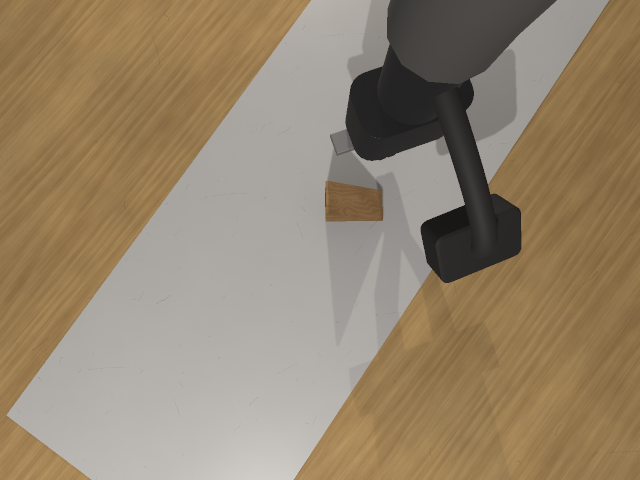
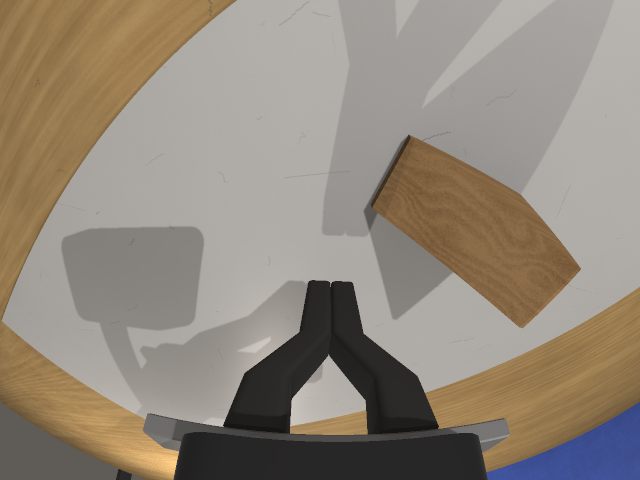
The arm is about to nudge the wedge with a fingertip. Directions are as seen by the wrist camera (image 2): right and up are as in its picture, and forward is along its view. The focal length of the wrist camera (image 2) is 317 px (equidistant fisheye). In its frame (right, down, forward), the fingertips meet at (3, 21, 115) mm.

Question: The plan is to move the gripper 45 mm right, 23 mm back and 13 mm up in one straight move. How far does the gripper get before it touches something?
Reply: About 33 mm

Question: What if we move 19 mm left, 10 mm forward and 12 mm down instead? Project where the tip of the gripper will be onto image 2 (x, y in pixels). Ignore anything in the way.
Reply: (280, 319)
